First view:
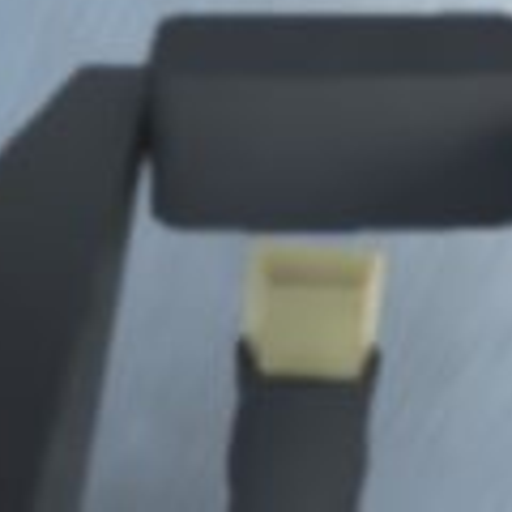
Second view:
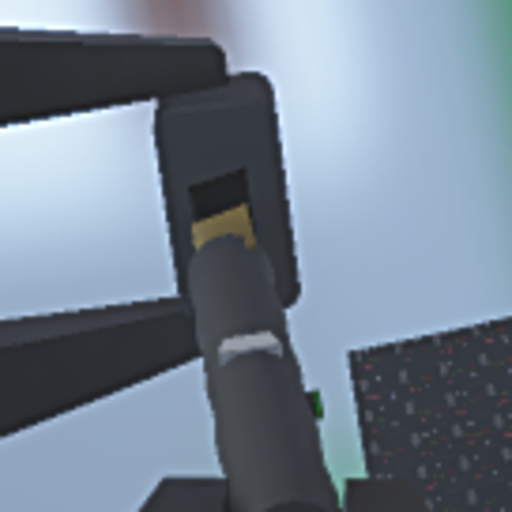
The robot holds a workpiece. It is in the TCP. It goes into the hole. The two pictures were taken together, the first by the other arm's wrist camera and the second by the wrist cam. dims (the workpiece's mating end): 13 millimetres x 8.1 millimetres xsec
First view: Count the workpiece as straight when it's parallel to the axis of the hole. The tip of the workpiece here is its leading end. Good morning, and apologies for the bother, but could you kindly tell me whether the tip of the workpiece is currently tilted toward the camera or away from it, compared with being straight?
Toward
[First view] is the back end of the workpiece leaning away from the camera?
yes
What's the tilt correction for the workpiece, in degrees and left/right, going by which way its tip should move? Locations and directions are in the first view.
5° left
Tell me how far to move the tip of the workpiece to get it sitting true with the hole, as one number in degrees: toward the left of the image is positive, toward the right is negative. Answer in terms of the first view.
5°
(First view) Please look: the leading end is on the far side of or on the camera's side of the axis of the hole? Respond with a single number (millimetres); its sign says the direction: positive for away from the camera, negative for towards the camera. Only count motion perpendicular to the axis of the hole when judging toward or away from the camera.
0
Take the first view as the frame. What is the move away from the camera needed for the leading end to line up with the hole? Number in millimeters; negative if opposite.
0
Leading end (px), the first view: (317, 267)
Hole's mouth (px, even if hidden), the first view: (343, 200)
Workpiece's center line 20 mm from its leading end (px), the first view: (301, 426)
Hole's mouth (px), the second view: (222, 213)
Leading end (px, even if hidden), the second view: (223, 247)
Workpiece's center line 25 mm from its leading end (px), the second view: (242, 329)
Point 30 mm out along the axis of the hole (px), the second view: (223, 293)
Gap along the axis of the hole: 7 mm
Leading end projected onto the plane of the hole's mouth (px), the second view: (223, 229)
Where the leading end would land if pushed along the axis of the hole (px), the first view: (316, 201)
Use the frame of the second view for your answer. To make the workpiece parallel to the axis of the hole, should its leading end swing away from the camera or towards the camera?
Away
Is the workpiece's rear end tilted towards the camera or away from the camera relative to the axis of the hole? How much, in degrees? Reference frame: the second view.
4° away
